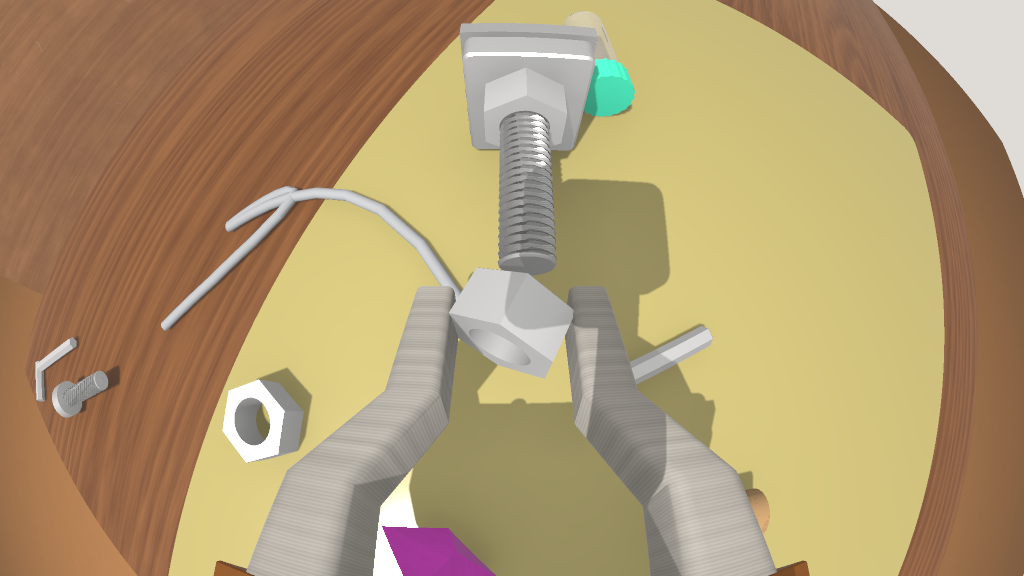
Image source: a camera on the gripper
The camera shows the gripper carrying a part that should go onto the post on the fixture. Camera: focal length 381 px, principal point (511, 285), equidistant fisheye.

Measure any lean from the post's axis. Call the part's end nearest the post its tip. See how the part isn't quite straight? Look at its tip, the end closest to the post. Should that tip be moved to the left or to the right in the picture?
Left
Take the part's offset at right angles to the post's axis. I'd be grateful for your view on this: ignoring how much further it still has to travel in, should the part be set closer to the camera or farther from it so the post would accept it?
farther
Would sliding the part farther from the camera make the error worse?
No
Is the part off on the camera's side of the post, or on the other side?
the camera's side
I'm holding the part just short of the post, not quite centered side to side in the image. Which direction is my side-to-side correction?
Rightward.
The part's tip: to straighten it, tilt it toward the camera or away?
Toward, by 12°.
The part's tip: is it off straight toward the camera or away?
Away, by 12°.
